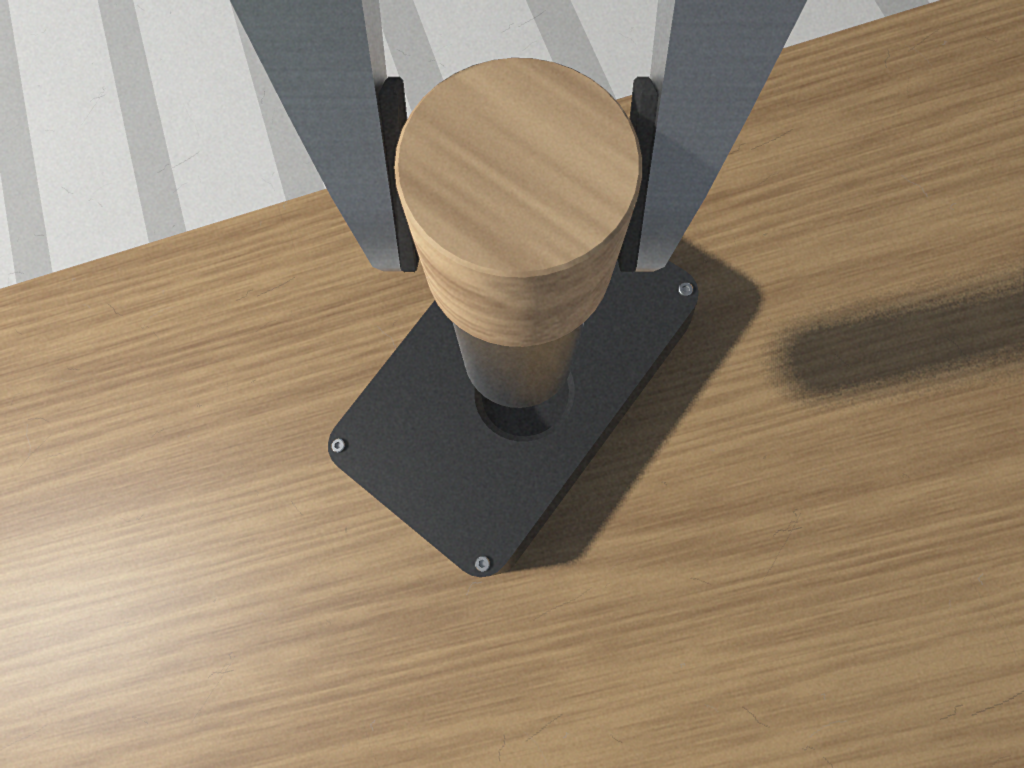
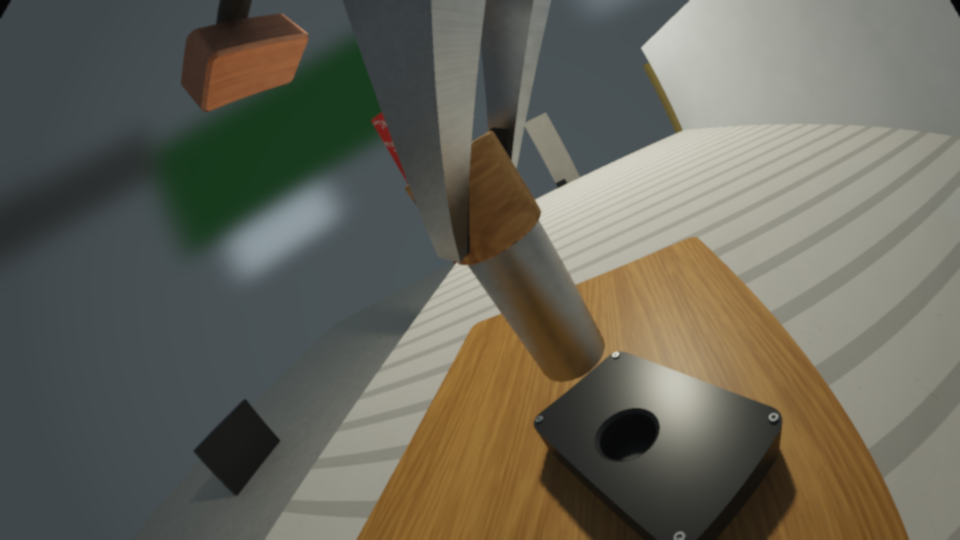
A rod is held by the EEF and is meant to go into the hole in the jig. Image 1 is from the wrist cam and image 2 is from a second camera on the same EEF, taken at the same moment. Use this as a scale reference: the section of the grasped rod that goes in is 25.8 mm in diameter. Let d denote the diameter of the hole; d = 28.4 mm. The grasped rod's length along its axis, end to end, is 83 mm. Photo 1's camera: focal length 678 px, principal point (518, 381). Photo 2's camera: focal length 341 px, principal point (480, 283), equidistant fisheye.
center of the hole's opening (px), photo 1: (523, 391)
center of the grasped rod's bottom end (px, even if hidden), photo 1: (518, 356)
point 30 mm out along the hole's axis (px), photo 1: (509, 367)
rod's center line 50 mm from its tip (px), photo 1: (518, 271)
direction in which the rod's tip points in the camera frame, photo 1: [0.00, 0.25, 0.97]
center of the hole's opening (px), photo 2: (626, 433)
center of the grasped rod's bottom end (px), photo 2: (574, 357)
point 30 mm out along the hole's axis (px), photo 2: (608, 390)
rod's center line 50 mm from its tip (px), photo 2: (507, 249)
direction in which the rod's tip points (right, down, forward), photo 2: [0.54, 0.76, 0.36]
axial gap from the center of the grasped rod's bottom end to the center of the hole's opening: 54.9 mm
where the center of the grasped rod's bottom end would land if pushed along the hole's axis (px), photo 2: (615, 444)
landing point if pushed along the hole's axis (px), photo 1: (543, 403)

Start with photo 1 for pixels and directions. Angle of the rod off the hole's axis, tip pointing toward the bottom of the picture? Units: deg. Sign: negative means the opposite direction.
+1

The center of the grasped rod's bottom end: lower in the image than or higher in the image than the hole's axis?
lower

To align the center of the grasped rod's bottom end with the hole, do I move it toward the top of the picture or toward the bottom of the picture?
up

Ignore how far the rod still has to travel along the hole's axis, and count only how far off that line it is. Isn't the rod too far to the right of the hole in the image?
Yes

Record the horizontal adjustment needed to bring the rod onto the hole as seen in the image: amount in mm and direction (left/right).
6.2 mm left

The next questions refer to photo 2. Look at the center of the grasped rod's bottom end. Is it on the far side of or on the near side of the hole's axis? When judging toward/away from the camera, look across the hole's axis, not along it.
near side

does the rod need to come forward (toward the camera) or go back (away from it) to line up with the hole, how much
back, 3.4 mm
